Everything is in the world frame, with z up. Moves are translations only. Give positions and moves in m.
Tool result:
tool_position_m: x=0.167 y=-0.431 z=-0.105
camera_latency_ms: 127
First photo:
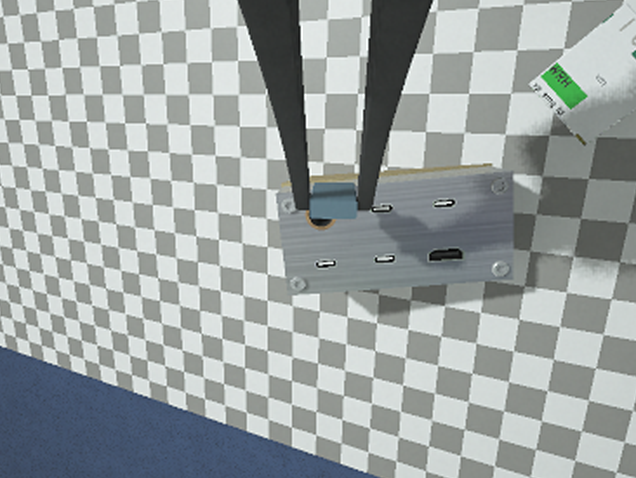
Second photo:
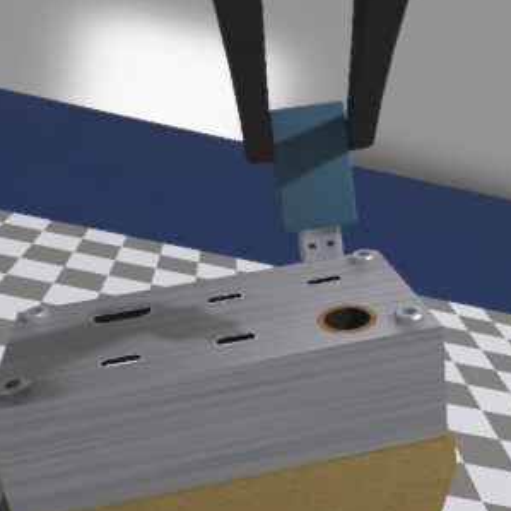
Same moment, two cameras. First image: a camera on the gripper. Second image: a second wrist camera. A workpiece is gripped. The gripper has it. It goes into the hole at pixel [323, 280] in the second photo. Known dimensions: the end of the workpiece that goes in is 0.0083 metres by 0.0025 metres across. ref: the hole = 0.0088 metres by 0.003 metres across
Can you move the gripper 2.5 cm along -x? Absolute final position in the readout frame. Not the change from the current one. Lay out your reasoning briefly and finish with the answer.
Now at x=0.167 y=-0.431 z=-0.105
Move by x=-0.025 y=0.000 z=0.000
x: 0.167 - 0.025 = 0.142
y: -0.431 + 0.000 = -0.431
z: -0.105 + 0.000 = -0.105
=> x=0.142 y=-0.431 z=-0.105
